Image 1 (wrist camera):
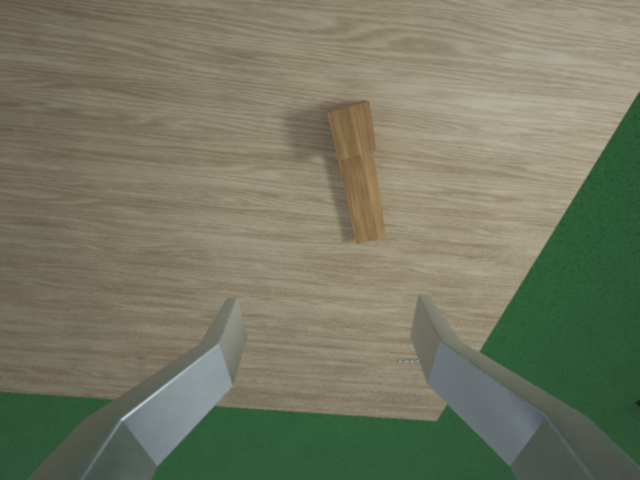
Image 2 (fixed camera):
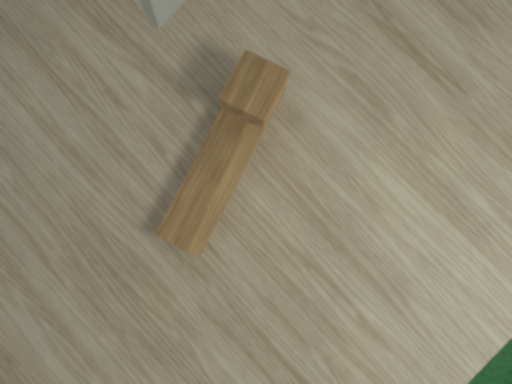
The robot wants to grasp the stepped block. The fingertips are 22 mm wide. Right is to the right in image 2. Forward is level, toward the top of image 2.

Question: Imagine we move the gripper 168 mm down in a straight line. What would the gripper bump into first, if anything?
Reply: Nothing
